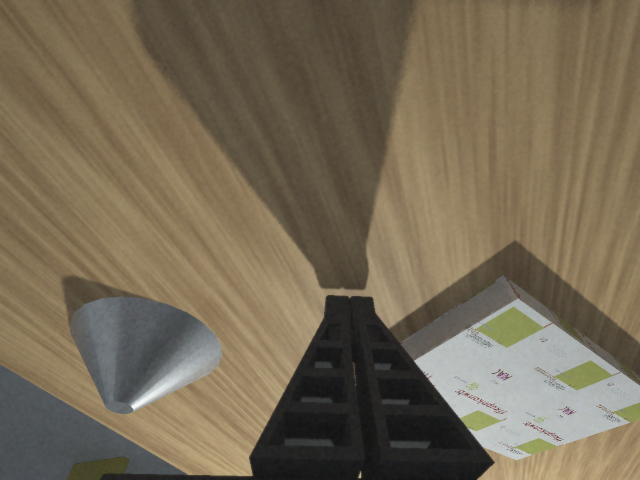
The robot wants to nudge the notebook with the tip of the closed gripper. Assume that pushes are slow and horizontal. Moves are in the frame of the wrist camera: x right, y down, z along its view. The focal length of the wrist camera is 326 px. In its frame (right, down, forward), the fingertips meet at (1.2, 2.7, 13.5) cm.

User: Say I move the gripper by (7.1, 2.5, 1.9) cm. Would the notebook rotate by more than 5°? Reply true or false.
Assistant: true

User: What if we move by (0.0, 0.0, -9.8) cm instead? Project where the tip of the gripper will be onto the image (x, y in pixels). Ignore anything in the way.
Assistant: (422, 479)

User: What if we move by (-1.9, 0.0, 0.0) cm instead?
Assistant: (302, 304)

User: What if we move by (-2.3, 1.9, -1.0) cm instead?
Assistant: (289, 360)
